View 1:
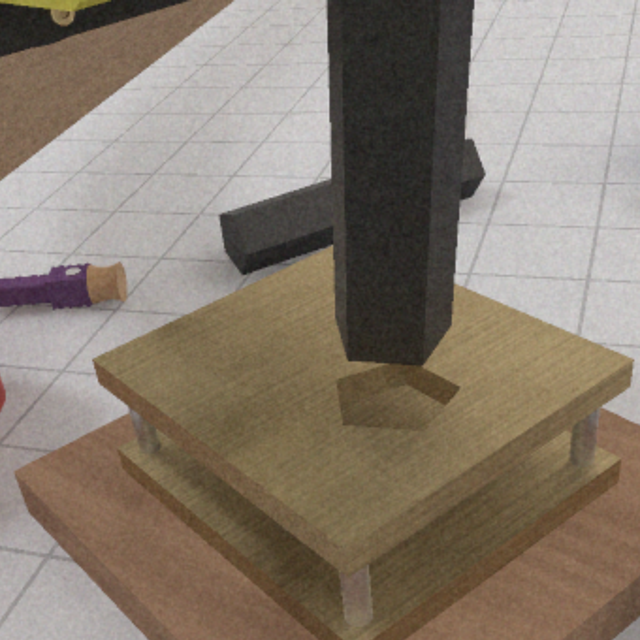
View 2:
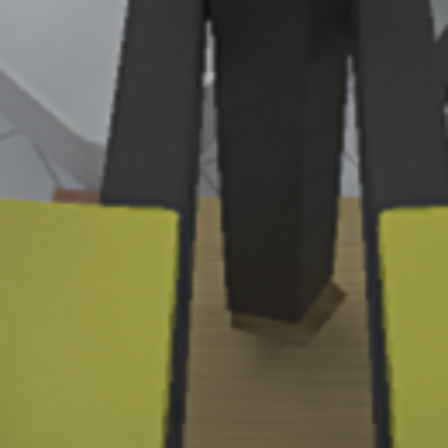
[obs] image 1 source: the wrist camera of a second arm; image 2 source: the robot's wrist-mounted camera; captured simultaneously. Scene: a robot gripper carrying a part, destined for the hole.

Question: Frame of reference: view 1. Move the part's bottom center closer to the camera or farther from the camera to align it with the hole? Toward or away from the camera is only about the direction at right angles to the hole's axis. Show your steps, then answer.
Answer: View 1: bottom at (390, 333), hole at (393, 395)
View 2: bottom at (273, 279), hole at (283, 296)
Let g be the gap along the axis, d the offset away from view 1's camera, and s the offset to the right in view 1
s ≈ 0.1 mm
In view 1 it looks 11.3 mm out along the axis: 0.82 g + 0.57 d = 11.3
In view 2 it looks 3.4 mm out along the axis: 0.44 g - 0.68 d + 0.59 s = 3.4
Solving: g = 11.9 mm, d = 2.8 mm
So: Closer
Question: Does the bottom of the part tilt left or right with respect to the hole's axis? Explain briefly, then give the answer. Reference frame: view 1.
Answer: Bottom at (390, 333)
50 mm back along its center line: (396, 54)
If it were straight, that would be at (374, 46)
The difference has a component of 20.6 px right
At about 6.79 px/mm, that's 20.6 / 6.79 = 3.0 mm
Its tail end leans asin(3.0 / 50) = 3° that way, so its bottom points left
So: Left
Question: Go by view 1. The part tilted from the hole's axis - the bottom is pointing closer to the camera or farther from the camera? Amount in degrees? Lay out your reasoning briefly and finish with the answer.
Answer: If it were straight, the part would be seen about 59° from end-on
It's seen about 54° from end-on
Its tail end leans 59 - 54 = 5° closer to the camera, so its bottom points farther from the camera
So: Farther, 5°
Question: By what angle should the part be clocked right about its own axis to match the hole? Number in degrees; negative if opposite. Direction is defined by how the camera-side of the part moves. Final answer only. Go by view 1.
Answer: -4
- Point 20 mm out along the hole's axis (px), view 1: (388, 301)
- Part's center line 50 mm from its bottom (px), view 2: (274, 110)
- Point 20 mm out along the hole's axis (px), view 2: (283, 251)
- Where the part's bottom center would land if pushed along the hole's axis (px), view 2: (273, 305)
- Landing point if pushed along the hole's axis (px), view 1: (393, 386)
